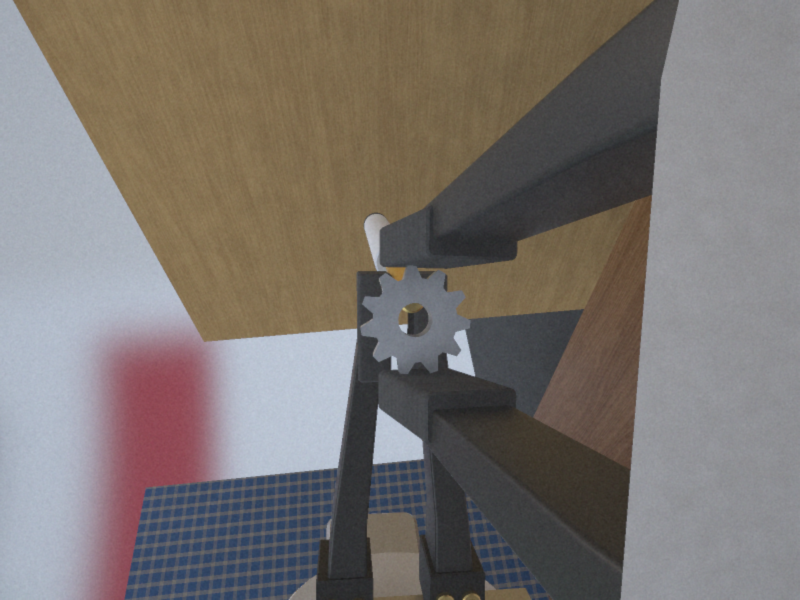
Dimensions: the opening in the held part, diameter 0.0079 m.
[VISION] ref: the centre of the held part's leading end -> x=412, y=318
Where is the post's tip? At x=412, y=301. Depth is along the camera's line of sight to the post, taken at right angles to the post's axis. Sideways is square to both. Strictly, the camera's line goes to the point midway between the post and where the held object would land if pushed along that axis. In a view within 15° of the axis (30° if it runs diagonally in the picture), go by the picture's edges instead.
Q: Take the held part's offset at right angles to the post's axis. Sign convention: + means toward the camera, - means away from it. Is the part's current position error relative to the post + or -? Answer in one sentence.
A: The error is -.
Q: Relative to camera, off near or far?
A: Far
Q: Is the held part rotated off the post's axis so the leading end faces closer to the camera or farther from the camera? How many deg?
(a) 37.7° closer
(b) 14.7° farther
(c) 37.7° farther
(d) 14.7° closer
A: b
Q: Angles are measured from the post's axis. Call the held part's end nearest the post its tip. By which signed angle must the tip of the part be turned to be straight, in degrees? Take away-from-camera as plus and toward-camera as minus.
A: -14.7°
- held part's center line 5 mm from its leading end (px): x=414, y=319
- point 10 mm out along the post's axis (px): x=417, y=312
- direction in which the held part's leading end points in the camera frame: [-0.05, 0.00, 1.00]
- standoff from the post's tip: 4 mm
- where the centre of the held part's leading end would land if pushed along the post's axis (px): x=410, y=314
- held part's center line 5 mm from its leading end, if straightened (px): x=415, y=324
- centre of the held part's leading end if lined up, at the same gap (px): x=414, y=305
